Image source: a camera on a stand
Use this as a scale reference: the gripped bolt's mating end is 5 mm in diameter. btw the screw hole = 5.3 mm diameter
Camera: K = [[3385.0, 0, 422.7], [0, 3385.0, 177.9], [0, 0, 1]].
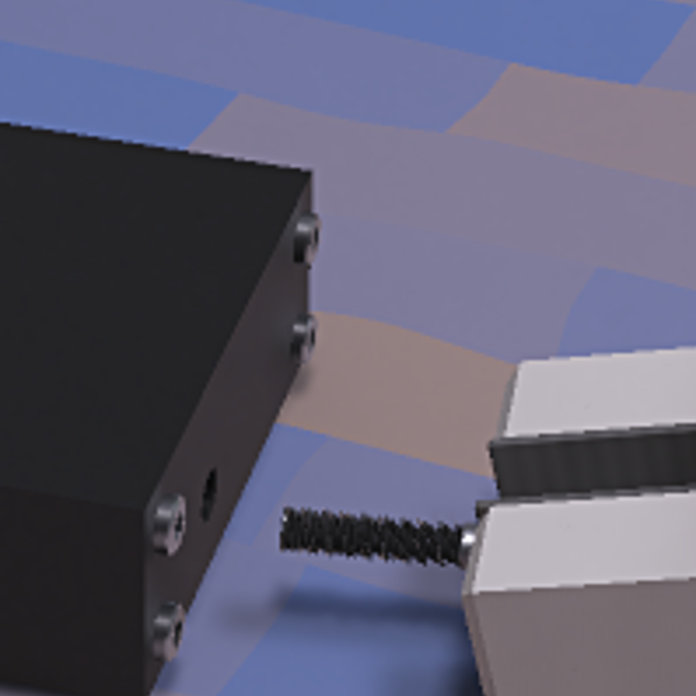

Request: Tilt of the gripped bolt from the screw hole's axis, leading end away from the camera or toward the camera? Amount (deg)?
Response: toward, 5.7 degrees

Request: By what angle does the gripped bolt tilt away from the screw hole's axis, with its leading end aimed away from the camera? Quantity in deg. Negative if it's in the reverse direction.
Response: -5.7

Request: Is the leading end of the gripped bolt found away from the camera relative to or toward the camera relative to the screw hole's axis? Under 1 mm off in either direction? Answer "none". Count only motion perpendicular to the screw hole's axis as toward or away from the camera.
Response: toward
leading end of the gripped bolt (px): x=282, y=528
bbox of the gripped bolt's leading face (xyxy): [279, 505, 286, 552]
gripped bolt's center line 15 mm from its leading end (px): x=428, y=543
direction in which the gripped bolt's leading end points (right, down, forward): [-0.99, -0.09, 0.06]
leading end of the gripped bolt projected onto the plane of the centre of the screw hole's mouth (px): x=200, y=514
